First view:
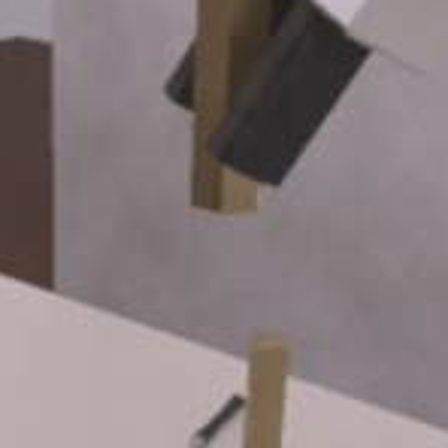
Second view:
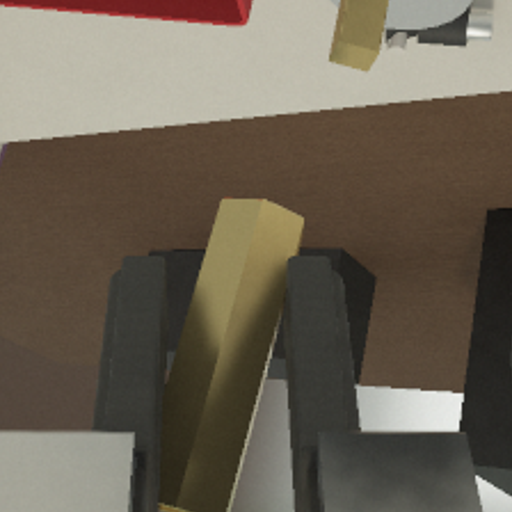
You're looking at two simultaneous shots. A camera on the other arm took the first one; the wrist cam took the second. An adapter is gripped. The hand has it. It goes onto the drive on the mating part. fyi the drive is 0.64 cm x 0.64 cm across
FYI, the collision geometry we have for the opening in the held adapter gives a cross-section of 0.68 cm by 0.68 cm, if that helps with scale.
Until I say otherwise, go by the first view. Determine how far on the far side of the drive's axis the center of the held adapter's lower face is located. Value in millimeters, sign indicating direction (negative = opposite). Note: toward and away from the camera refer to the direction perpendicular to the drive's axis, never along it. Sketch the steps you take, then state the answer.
The first view: leading end at (225, 206), drive at (269, 341)
The second view: leading end at (263, 216), drive at (353, 56)
Let g be the gap along the axis, d the offset away from the first view's camera, and s the offset to the right in the first view
s ≈ -10.1 mm
In the first view it looks 24.5 mm out along the axis: 0.91 g + 0.41 d + 0.01 s = 24.5
In the second view it looks -8.6 mm across the axis (right is positive): -0.9 d + 0.43 s = -8.6
Solving: g = 24.9 mm, d = 4.7 mm
=> 4.7
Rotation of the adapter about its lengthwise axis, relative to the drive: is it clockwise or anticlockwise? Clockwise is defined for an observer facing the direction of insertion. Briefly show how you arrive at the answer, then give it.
Across its leading end, its midline runs from (192, 208) to (257, 203)
Matched to the drive, that would run from (190, 206) to (260, 205)
So it's rolled about 11° anticlockwise
=> Anticlockwise
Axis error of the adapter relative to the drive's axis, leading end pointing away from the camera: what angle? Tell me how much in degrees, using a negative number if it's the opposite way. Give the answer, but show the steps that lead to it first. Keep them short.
If it were straight, the adapter would be seen about 72° from end-on
It's seen about 76° from end-on
Its rear end leans 76 - 72 = 4° further from the camera, so its leading end points nearer to the camera
=> -4
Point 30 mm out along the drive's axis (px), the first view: (281, 189)
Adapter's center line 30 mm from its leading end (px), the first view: (232, 40)
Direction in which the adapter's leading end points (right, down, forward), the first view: [-0.02, 0.93, 0.37]
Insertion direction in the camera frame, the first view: [-0.03, 0.90, 0.43]
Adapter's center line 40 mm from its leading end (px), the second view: (187, 486)
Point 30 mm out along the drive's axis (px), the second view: (317, 243)
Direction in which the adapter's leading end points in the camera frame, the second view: [0.27, -0.90, 0.35]
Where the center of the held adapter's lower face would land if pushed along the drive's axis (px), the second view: (294, 70)
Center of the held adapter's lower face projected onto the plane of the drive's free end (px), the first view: (218, 327)
